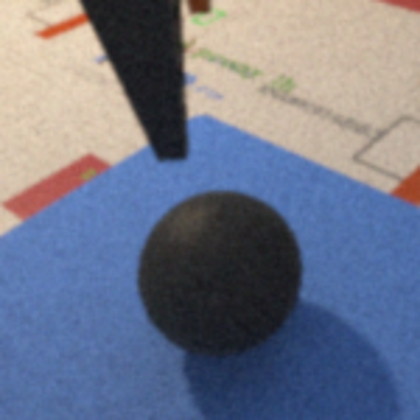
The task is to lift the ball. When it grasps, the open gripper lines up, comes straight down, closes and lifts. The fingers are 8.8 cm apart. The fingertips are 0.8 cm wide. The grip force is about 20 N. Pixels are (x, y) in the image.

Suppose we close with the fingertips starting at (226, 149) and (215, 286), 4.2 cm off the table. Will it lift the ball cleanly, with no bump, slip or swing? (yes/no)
no
